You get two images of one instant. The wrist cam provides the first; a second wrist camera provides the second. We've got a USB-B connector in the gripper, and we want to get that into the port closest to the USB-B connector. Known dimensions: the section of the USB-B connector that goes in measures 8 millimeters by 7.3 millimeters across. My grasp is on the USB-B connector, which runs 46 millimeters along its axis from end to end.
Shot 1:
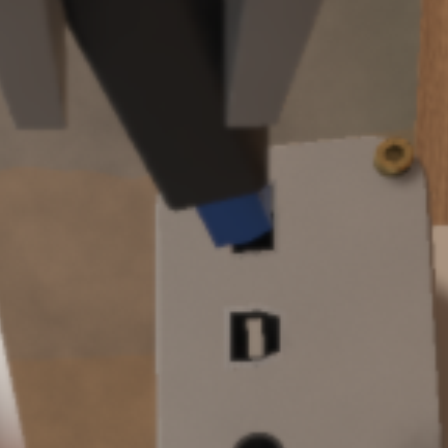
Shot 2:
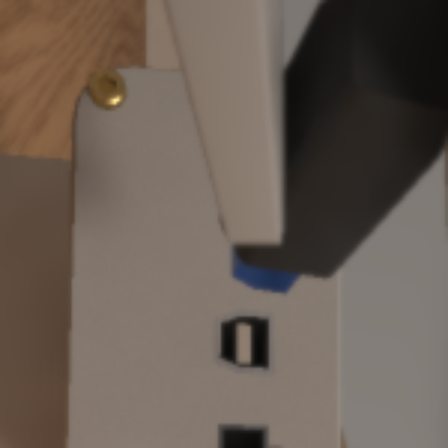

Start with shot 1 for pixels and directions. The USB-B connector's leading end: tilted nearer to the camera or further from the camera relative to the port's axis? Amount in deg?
4° nearer
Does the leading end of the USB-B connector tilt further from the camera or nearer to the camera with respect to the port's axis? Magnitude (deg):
4° nearer
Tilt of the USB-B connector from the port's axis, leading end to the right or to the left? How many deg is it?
11° right
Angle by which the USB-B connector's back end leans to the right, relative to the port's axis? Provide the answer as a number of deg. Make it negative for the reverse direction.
-11
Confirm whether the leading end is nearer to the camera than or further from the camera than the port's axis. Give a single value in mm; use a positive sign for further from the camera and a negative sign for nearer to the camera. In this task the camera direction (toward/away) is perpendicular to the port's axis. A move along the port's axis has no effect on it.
1.5
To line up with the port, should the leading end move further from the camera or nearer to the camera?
Nearer
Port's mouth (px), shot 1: (255, 335)
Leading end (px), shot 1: (243, 216)
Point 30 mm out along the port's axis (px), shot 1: (244, 231)
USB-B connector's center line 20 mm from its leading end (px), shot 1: (196, 109)
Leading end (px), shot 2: (258, 260)
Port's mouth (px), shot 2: (244, 341)
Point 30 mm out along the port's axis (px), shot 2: (257, 252)
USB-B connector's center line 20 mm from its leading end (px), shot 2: (308, 187)
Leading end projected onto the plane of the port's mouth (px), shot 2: (244, 350)
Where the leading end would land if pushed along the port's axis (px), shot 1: (254, 327)
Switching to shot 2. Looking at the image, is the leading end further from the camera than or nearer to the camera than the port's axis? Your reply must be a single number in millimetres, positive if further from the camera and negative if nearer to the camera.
-1.5
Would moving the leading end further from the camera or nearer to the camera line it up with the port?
Further
